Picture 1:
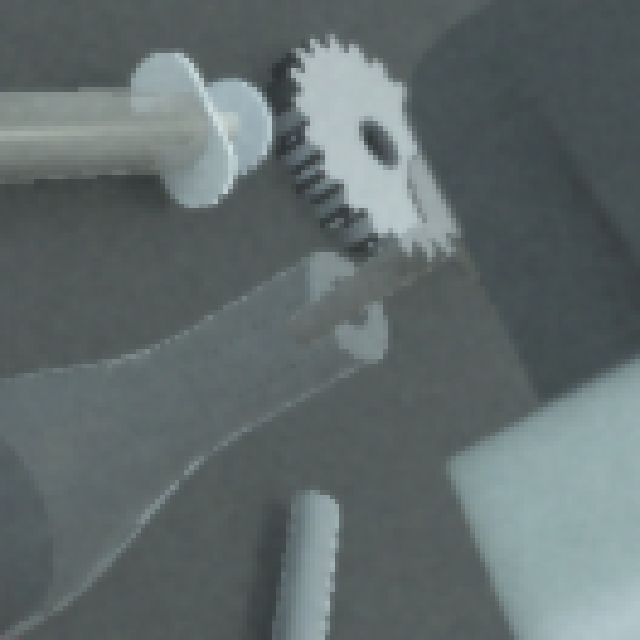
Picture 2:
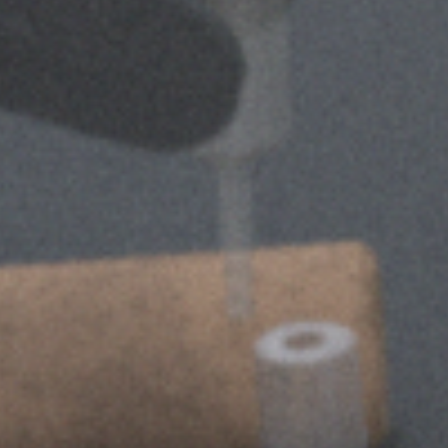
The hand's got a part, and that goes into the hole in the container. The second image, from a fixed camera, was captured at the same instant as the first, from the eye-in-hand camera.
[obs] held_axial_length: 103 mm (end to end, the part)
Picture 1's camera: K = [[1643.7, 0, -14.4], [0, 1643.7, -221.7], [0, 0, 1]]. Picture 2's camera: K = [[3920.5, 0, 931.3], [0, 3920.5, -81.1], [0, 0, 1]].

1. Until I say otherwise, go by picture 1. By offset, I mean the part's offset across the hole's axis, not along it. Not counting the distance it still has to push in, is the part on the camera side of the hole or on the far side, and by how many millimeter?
On the camera side, 11 mm.
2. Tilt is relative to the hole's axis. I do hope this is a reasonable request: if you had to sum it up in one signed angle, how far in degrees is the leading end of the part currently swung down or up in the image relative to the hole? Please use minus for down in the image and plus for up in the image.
-3.5°
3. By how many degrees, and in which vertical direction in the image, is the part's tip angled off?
3.5° down
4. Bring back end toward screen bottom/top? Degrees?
Toward screen bottom, 3.5°
